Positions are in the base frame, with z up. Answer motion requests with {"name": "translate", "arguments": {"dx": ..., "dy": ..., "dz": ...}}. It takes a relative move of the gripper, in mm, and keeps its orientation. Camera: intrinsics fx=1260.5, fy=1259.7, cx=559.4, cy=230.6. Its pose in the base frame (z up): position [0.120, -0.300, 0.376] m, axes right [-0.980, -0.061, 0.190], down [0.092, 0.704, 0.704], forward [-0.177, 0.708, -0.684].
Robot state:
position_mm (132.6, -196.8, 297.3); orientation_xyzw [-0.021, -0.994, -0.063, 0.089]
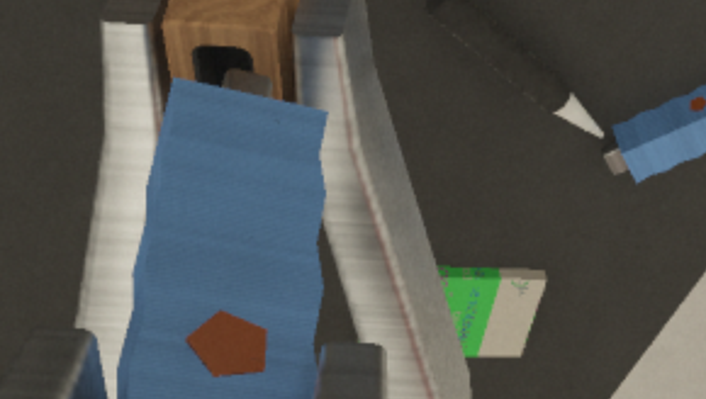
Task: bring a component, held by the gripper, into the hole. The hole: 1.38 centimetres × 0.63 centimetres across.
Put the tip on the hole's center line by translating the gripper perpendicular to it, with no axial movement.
{"name": "translate", "arguments": {"dx": 2.2, "dy": 0.7, "dz": -0.4}}
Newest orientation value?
[-0.021, -0.994, -0.063, 0.089]
